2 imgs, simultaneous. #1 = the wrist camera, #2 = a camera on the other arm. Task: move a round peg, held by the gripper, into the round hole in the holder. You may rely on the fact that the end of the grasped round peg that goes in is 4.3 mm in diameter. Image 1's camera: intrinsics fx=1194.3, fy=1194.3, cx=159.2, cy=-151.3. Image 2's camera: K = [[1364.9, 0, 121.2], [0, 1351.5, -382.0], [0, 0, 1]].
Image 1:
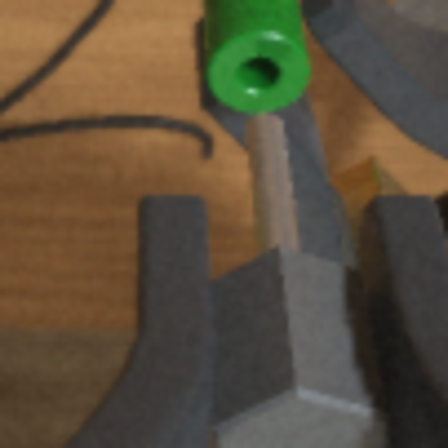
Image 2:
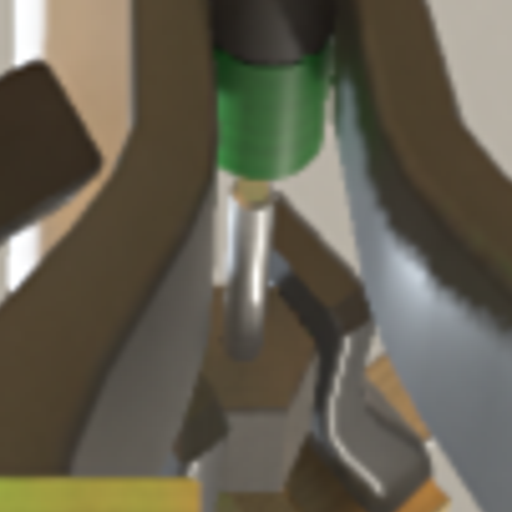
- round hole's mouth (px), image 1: (258, 75)
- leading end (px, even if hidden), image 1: (264, 124)
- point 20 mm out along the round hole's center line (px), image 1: (272, 198)
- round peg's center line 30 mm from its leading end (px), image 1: (290, 346)
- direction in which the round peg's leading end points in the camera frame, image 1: [0.00, -0.48, 0.88]
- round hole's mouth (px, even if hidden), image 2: (257, 128)
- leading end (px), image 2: (253, 187)
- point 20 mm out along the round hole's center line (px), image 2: (247, 262)
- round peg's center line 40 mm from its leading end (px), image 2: (236, 422)
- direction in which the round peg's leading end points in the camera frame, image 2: [0.00, -0.87, -0.49]
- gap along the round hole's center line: 8.5 mm
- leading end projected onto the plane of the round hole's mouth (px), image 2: (257, 128)
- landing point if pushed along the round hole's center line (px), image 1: (258, 75)
